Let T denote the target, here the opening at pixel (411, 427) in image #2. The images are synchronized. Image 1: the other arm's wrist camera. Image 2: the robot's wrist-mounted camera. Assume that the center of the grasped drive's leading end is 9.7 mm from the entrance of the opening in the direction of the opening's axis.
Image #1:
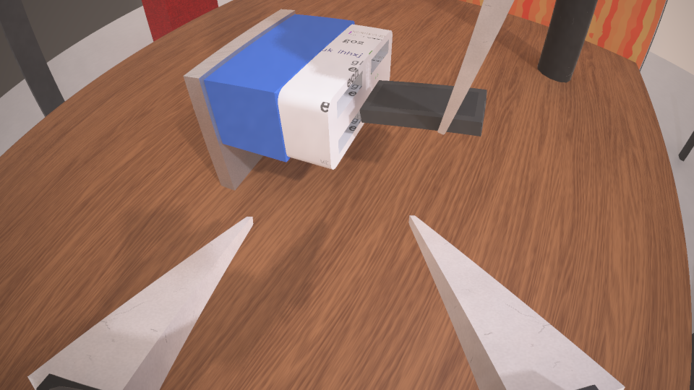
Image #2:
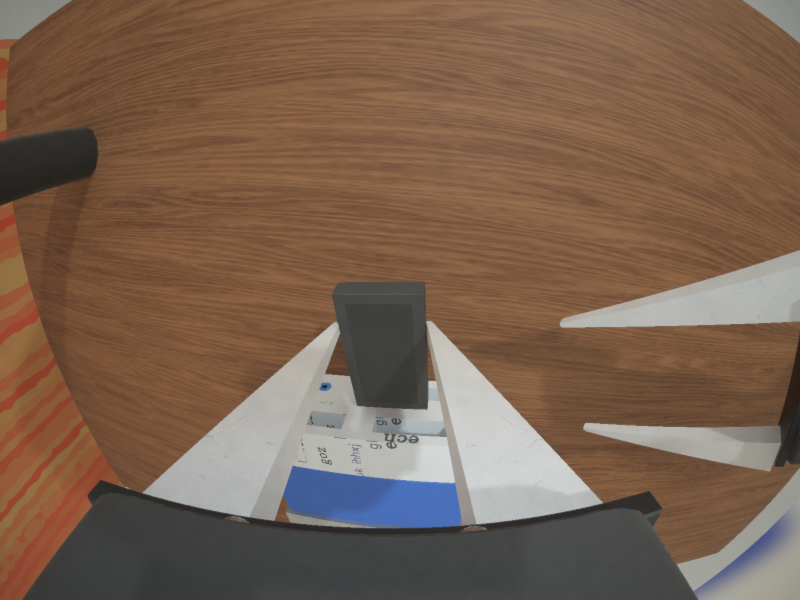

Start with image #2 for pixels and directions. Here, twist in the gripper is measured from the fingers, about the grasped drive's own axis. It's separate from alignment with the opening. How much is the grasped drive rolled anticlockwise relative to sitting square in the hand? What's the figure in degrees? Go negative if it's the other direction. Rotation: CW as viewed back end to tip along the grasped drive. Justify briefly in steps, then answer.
Across its tip, its midline runs from (359, 399) to (428, 403)
Square in the fingers, that would run from (358, 403) to (428, 399)
So it's rolled about 7° clockwise
So: -7
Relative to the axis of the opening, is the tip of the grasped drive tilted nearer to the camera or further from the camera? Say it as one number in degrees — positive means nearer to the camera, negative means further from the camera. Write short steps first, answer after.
If it were straight, the grasped drive would be seen about 49° from end-on
It's seen about 40° from end-on
Its back end leans 49 - 40 = 9° nearer to the camera, so its tip points further from the camera
So: -9
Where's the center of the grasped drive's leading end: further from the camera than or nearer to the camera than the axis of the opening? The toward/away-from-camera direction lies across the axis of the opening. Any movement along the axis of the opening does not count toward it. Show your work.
Image #2: tip at (393, 401), opening at (411, 427)
Image #1: tip at (370, 100), opening at (350, 93)
Let g be the gap along the axis, d the offset away from image #2's camera, and s the offset to the right in image #2
s ≈ -9.5 mm
In image #2 it looks 14.4 mm out along the axis: 0.7 g + 0.71 d + 0.02 s = 14.4
In image #1 it looks 13.9 mm out along the axis: 0.94 g + 0.22 d - 0.24 s = 13.9
Solving: g = 9.8 mm, d = 10.9 mm
So: further
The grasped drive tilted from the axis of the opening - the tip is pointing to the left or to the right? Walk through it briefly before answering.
Tip at (393, 401)
50 mm back along its center line: (383, 333)
If it were straight, that would be at (388, 323)
The difference has a component of 4.8 px to the left
At about 2.1 px/mm, that's 4.8 / 2.1 = 2.3 mm
Its back end leans asin(2.3 / 50) = 3° that way, so its tip points to the right
So: right
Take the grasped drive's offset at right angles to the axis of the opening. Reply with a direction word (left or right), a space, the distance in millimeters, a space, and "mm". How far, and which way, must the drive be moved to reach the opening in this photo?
right 9.5 mm
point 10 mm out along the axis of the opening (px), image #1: (365, 96)
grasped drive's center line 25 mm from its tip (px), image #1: (406, 103)
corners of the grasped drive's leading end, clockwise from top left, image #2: (360, 393), (428, 396), (427, 410), (357, 406)
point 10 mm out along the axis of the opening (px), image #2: (411, 414)
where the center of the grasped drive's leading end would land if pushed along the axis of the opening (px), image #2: (393, 414)
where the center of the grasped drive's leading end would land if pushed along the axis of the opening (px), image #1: (356, 97)
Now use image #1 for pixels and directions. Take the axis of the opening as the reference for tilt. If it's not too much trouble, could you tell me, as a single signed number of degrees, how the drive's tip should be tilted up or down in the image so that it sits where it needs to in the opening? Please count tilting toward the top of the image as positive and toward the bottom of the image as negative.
+8°
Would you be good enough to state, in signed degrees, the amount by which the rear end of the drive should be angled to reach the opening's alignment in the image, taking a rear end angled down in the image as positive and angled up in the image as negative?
+8°
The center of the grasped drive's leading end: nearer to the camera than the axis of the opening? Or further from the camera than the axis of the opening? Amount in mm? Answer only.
14.5 mm further
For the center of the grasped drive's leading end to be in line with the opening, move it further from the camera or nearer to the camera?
nearer
